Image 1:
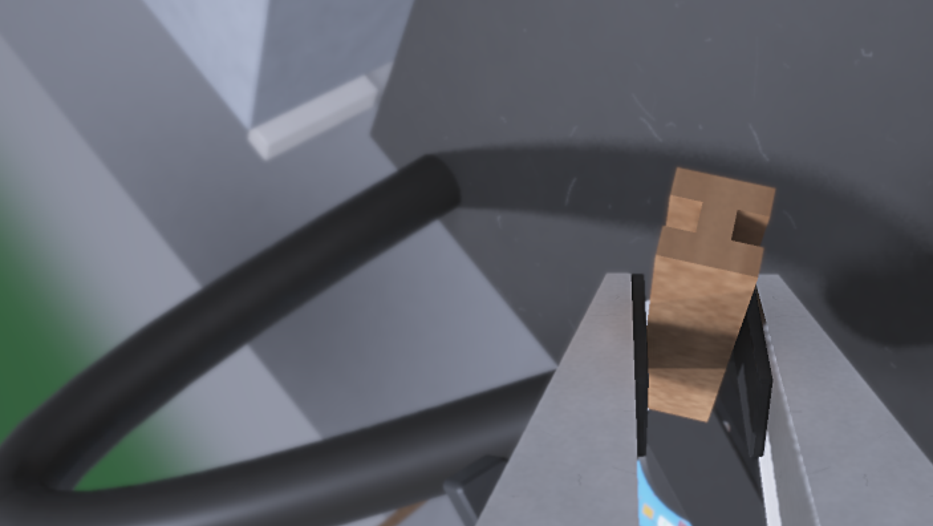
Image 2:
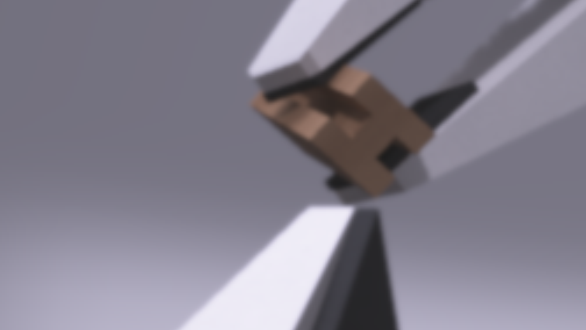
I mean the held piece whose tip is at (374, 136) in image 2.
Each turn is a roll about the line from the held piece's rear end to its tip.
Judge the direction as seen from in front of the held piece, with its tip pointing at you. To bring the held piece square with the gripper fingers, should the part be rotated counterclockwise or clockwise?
clockwise
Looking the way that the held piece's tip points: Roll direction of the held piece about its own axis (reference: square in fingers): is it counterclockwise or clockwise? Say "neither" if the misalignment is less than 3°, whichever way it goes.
clockwise
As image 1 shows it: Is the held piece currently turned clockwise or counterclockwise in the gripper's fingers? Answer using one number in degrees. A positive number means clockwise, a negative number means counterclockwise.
13
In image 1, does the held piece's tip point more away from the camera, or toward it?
away
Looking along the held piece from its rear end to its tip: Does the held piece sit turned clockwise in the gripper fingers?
yes
